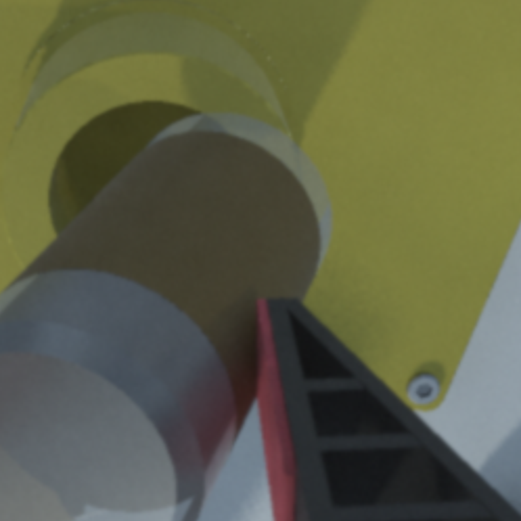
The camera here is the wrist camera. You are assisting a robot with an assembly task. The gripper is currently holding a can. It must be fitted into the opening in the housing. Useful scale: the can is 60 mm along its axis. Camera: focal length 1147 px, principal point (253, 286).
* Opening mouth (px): (153, 202)
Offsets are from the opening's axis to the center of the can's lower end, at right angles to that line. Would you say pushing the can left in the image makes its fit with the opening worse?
No
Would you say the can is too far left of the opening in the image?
No
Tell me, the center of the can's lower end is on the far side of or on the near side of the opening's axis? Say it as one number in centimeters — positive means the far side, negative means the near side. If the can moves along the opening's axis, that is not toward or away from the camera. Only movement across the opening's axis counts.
-0.27
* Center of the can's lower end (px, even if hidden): (233, 207)
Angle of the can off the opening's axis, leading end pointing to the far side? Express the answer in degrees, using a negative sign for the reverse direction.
-2
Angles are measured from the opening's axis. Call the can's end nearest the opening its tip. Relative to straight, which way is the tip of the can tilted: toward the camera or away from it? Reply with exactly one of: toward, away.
toward
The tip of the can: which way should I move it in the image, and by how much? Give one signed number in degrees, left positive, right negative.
19°
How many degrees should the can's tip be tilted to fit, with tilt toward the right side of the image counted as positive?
-19°
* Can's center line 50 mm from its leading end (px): (93, 406)
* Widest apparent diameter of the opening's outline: 209 px
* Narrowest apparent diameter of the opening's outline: 195 px
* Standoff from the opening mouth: 1.21 cm
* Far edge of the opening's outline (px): (163, 296)
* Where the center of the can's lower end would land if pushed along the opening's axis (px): (228, 178)
